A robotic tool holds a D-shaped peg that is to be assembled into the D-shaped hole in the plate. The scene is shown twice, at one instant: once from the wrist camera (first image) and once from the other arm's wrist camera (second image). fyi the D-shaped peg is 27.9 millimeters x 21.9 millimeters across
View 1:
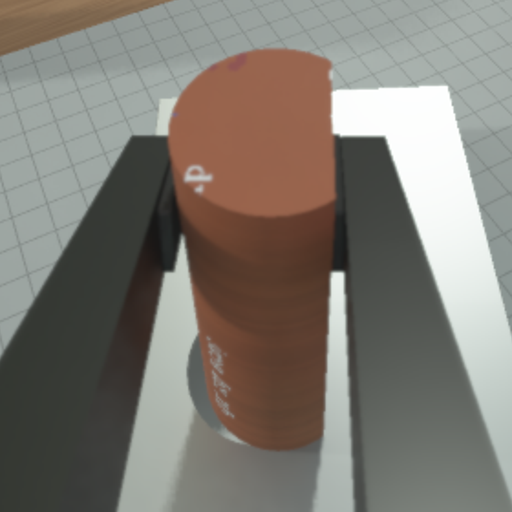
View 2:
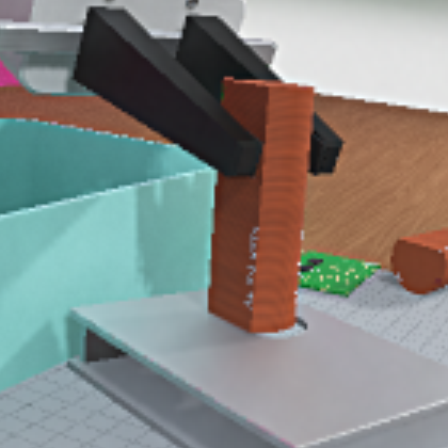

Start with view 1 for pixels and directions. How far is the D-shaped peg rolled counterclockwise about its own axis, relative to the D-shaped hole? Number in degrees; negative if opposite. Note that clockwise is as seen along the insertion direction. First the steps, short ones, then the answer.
Across its tip, its midline runs from x=222, y=368 to x=339, y=369
Matched to the D-shaped hole, that would run from x=222, y=372 to x=338, y=365
So it's rolled about 3° clockwise
Answer: -3
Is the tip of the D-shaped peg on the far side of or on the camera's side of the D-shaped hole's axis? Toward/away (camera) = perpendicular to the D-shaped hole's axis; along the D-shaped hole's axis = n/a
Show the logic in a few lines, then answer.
View 1: tip at x=280, y=369, D-shaped hole at x=262, y=363
View 2: tip at x=249, y=319, D-shaped hole at x=261, y=321
Let g be the gap along the axis, d the offset away from view 1's camera, and s the offset to the right in view 1
s ≈ 3.3 mm
In view 1 it looks -1.2 mm out along the axis: 0.45 g + 0.89 d - 0.02 s = -1.2
In view 2 it looks 0.4 mm out along the axis: 0.95 g - 0.23 d - 0.23 s = 0.4
Solving: g = 0.8 mm, d = -1.7 mm
Answer: Camera's side
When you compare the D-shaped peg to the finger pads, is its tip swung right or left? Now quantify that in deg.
Left, 1°
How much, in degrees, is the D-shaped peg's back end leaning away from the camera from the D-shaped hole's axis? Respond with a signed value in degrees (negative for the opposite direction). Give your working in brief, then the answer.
If it were straight, the D-shaped peg would be seen about 27° from end-on
It's seen about 24° from end-on
Its back end leans 27 - 24 = 3° towards the camera, so its tip points away from the camera
Answer: -3
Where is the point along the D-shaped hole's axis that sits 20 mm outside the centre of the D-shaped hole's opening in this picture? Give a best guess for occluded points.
x=258, y=306
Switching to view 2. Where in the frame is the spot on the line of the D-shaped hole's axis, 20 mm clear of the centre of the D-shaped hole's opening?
x=268, y=259
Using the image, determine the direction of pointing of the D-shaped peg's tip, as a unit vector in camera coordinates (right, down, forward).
[-0.09, 0.98, 0.19]
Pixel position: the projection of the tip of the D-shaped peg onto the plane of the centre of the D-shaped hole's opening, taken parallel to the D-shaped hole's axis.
x=249, y=321
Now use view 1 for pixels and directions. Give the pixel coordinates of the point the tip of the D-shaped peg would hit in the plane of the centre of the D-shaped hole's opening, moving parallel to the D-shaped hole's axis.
x=280, y=371
